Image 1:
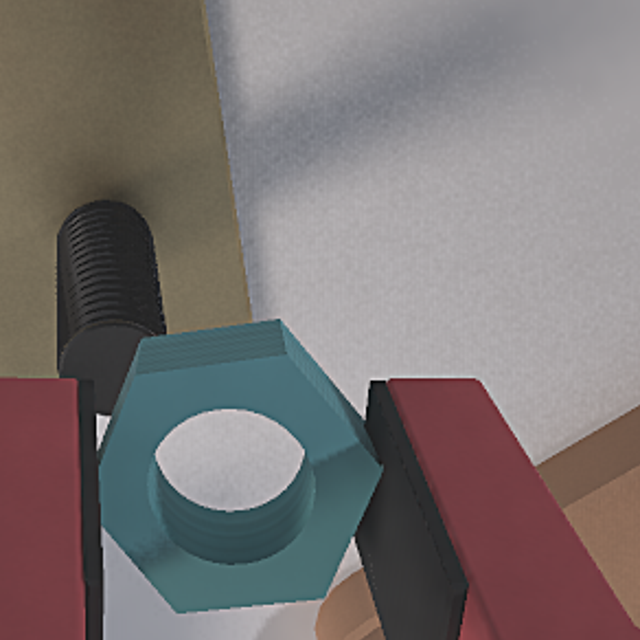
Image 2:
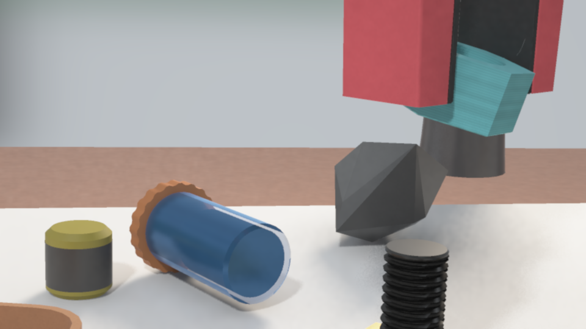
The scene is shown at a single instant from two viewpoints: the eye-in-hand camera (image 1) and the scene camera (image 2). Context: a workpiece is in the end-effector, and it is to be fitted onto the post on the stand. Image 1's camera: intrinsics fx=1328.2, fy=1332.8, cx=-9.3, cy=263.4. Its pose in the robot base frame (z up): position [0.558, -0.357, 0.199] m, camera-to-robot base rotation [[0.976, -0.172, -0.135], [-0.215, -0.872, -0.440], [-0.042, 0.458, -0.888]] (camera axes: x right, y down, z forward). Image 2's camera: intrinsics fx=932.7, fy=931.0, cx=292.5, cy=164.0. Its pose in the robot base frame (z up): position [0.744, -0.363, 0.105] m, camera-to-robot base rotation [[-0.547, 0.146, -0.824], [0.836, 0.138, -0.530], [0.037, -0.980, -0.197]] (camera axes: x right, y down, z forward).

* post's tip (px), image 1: [114, 371]
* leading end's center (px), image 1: [228, 440]
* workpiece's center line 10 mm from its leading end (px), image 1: [229, 474]
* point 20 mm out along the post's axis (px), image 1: [121, 457]
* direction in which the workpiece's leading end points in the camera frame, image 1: [0.16, -0.22, 0.96]
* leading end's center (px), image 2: [446, 112]
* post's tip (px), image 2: [416, 247]
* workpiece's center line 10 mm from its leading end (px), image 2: [462, 68]
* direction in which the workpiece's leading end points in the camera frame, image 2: [-0.29, 0.91, 0.28]
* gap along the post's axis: 35.1 mm
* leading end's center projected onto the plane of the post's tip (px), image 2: [435, 269]
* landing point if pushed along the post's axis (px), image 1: [197, 287]
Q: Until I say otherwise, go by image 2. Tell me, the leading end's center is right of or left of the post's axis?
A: right
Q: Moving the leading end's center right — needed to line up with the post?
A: no
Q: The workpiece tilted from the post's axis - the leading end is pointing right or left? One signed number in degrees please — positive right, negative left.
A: -16
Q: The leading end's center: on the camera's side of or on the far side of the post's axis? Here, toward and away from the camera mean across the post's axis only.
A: camera's side
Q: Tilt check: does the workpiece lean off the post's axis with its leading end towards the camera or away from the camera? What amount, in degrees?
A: 3° away
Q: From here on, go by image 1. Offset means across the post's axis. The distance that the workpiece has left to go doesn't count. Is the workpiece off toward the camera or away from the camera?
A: toward the camera
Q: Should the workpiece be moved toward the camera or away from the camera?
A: away from the camera
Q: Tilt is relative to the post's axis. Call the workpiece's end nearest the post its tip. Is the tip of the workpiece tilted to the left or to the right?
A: The tip is tilted to the right.
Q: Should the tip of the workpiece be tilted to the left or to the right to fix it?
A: The tip should be tilted to the left.
